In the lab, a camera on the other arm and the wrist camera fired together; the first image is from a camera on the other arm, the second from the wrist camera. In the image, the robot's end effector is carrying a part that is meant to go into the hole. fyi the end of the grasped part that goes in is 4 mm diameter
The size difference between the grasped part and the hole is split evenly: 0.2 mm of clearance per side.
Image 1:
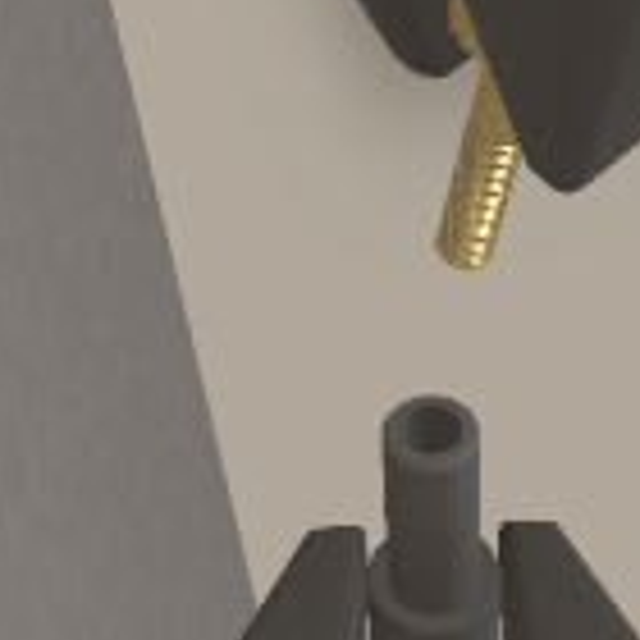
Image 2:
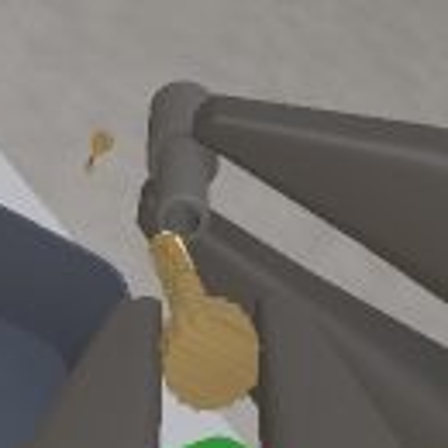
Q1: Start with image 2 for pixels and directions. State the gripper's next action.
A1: Tilt the part's rear end 11.6° left and 5.4° away from the camera, pivoting on its tip. Shift the part 0.002 m right and 0.004 m away from the camera. Then slide it straight in.
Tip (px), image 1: [463, 248]
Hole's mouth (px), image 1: [430, 428]
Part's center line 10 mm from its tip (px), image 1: [492, 144]
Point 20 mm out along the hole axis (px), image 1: [425, 207]
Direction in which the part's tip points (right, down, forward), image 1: [-0.17, 0.78, 0.60]
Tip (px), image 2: [165, 248]
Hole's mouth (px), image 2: [181, 221]
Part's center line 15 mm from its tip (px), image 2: [193, 315]
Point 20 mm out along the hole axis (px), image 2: [180, 318]
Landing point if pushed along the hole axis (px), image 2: [167, 190]
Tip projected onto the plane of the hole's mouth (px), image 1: [464, 386]
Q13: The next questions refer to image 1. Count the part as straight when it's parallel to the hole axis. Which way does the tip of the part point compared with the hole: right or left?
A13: Left
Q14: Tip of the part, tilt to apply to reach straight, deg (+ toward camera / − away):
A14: 6.8°
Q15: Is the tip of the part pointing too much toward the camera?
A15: No
